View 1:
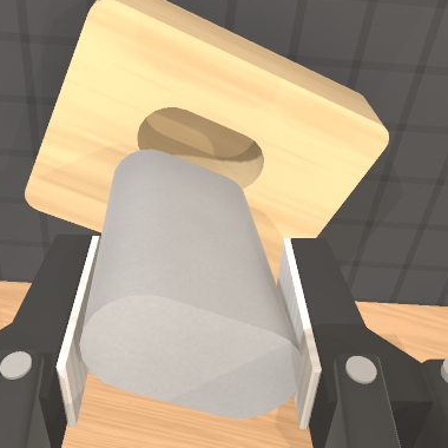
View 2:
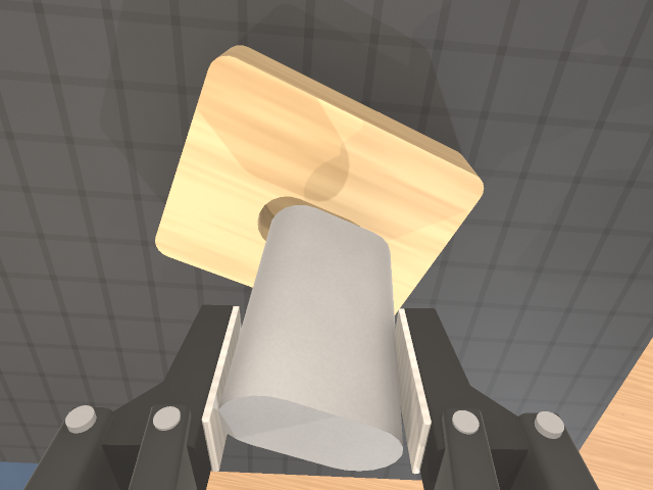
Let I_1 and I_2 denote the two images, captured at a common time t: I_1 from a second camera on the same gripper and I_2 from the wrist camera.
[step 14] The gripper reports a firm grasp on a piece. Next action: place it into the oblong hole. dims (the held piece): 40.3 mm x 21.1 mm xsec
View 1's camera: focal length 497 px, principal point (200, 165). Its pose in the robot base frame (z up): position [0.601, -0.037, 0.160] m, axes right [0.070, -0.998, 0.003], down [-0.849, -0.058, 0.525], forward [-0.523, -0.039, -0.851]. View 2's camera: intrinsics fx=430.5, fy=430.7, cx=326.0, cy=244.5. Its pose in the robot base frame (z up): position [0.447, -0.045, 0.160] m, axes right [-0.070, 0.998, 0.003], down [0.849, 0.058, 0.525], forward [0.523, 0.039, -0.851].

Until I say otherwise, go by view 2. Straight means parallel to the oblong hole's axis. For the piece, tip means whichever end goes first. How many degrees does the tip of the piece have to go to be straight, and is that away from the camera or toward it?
8.2°, away from the camera
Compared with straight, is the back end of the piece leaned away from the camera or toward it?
Away from the camera
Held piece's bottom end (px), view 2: (330, 244)
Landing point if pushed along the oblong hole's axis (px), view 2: (330, 220)
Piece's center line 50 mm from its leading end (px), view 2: (317, 382)
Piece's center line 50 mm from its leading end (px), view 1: (191, 311)
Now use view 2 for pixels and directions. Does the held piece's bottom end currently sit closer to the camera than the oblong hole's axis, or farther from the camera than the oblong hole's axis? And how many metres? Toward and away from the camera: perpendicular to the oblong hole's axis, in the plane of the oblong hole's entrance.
Closer, 0.0057 m
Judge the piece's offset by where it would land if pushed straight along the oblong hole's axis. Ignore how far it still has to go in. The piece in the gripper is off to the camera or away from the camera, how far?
To the camera, 5.7 mm.
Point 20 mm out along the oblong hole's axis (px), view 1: (201, 188)
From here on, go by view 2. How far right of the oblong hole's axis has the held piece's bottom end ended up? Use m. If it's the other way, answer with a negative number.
0.0059
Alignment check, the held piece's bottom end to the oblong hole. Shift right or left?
Left
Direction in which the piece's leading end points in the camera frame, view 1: [-0.08, -0.40, 0.91]
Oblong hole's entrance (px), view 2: (313, 234)
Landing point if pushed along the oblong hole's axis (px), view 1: (182, 167)
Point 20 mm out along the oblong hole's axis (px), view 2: (311, 266)
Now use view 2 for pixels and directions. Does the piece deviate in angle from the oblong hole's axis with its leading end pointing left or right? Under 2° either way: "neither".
Right
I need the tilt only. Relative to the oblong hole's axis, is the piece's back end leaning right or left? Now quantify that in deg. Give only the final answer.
Left, 4.1°
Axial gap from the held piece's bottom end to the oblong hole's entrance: 0.0155 m
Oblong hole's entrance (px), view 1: (201, 151)
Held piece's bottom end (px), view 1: (180, 195)
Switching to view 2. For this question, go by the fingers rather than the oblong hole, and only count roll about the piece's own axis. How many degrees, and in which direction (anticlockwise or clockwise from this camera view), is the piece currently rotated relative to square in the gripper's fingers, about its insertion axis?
23.7°, clockwise
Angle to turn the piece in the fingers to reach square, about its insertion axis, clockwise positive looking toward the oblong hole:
-23.7°
